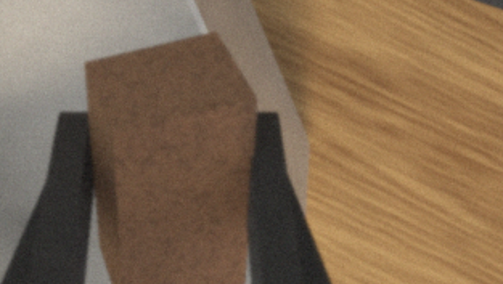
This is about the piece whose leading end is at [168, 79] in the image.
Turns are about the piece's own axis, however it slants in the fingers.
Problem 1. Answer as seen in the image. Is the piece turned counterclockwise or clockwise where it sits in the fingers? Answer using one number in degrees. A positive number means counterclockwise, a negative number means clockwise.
+20
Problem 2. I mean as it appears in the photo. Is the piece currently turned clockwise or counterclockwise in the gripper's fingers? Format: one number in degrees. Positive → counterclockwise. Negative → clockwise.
+20
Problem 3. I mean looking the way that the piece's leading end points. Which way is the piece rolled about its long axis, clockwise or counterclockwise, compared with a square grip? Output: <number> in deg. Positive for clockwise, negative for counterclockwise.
+20
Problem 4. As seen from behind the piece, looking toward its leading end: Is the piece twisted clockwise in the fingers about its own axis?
yes
